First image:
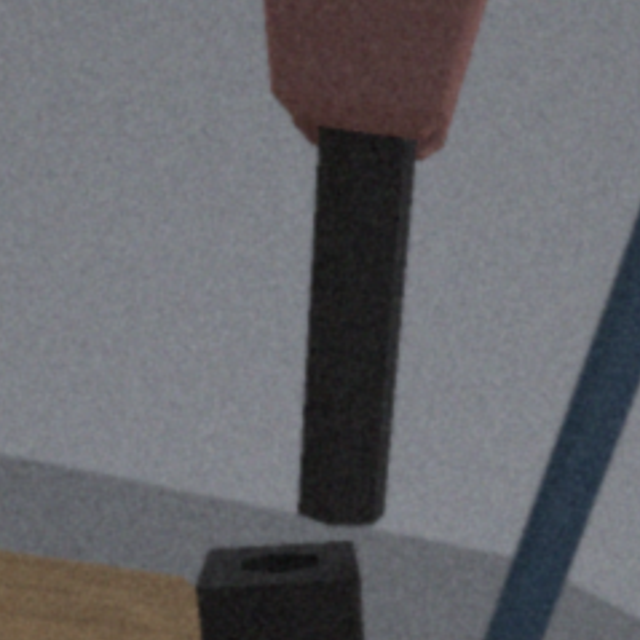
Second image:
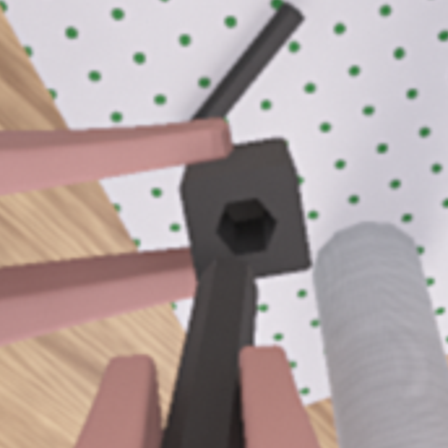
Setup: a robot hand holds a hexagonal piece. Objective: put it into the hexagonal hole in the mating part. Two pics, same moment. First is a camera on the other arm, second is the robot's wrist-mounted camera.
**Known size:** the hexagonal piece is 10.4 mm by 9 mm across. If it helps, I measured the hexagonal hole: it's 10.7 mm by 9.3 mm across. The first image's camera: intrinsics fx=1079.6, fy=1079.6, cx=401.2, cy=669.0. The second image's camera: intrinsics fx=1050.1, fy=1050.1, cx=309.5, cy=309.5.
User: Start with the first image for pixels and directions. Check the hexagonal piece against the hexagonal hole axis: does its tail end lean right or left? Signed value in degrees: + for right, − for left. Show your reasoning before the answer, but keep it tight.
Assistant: Tip at [341, 514]
30 mm back along its center line: [361, 237]
If it were straight, that would be at [323, 236]
The difference has a component of 36.5 px right
At about 9.45 px/mm, that's 36.5 / 9.45 = 3.9 mm
Its tail end leans asin(3.9 / 30) = 7° that way, so its tip points left
=> 7
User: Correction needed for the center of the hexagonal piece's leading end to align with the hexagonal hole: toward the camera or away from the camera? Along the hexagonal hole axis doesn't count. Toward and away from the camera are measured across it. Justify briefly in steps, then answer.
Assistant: Tip at [341, 514], hexagonal hole at [279, 562]
Gap along the axis ≈ 6.2 mm
Pushed straight in, it lands at [344, 567]
Its miss has a component of 8.8 px toward the camera
Scale that way ≈ 1.97 px/mm
Offset = 8.8 / 1.97 = 4.5 mm
=> Away
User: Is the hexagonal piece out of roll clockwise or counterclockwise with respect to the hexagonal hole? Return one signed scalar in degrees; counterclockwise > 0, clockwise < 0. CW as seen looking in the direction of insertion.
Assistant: -19
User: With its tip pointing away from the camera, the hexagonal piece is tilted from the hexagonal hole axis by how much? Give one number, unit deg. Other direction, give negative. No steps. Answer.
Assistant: 5
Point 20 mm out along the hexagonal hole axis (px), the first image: [265, 392]
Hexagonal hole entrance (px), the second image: [246, 227]
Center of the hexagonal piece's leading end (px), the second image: [228, 284]
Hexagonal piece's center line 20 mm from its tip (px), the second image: [220, 337]
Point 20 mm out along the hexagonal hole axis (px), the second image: [248, 254]
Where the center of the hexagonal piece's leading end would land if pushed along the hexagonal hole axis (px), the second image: [228, 274]
